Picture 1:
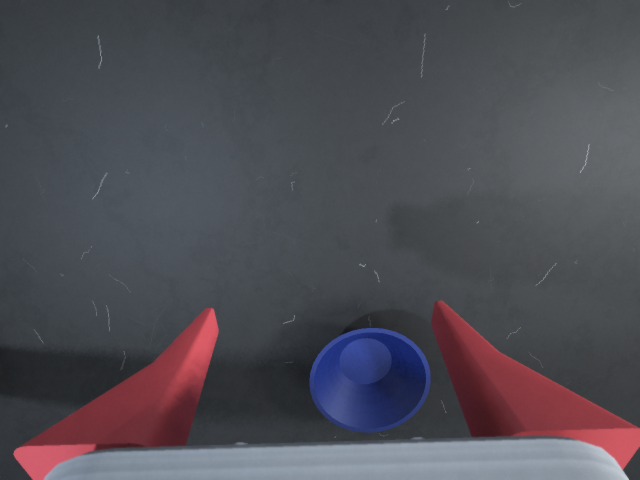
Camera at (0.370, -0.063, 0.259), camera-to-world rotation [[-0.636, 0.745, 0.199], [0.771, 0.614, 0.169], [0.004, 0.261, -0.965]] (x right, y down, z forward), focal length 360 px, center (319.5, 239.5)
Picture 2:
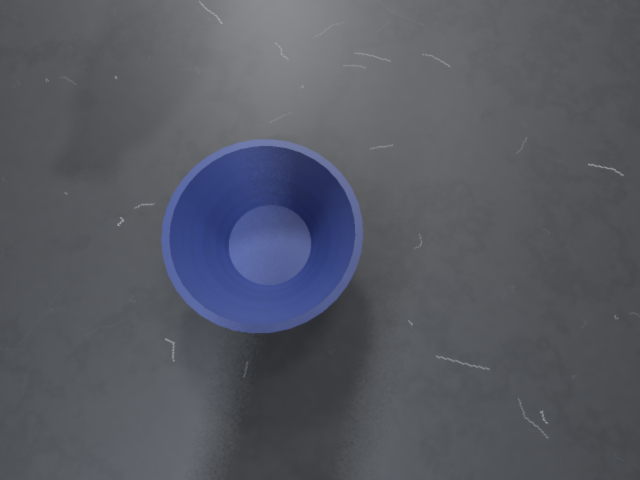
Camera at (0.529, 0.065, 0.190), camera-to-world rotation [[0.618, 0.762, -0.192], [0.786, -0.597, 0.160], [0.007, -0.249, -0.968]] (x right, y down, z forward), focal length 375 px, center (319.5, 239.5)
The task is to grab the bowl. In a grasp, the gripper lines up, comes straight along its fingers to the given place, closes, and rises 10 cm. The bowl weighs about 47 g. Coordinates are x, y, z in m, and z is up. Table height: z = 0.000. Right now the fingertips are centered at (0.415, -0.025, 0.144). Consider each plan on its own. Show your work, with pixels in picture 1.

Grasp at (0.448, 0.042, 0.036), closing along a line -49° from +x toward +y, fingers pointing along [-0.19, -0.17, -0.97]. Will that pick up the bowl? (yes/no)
Open fingertips: (310, 334) and (420, 331)
Their height above the table: 0.036 m
Way in: clear.
Between the pads: nothing. They close 0.004 m short of it.
Answer: no

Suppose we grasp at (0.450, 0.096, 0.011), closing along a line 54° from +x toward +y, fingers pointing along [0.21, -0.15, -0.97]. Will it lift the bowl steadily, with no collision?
Open fingertips: (401, 315) and (419, 397)
Their height above the table: 0.011 m
Way in: clear.
The fingers overlap it by 0.021 m from their tips.
They only catch its edge, so the first finger pushes it aside.
Answer: No
